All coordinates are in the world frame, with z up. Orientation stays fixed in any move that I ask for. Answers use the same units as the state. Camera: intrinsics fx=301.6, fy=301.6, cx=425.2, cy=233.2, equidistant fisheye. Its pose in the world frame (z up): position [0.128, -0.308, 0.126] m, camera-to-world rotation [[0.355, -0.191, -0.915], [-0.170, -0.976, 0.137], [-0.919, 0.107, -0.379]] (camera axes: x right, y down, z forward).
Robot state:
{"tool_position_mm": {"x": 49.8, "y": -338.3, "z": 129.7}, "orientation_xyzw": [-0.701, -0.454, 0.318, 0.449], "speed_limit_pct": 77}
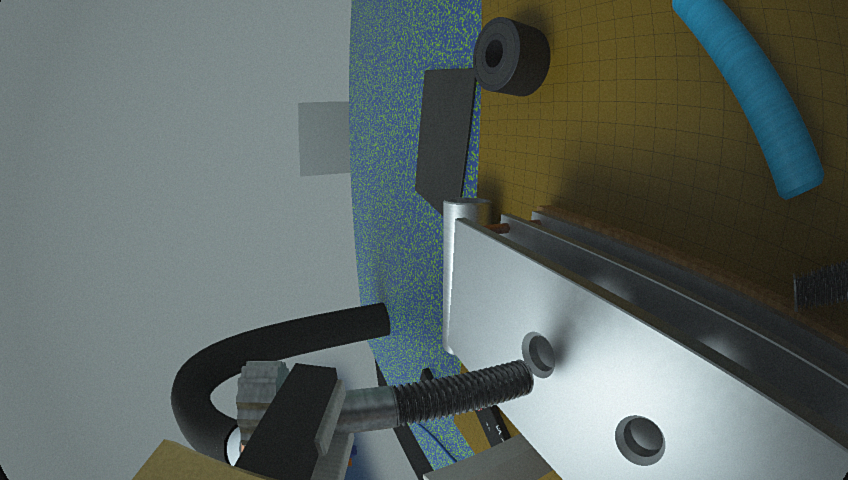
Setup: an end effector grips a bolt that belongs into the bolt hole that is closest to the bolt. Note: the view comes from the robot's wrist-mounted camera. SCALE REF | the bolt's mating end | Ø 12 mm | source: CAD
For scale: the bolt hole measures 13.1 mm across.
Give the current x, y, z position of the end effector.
{"x": 49.8, "y": -338.3, "z": 129.7}
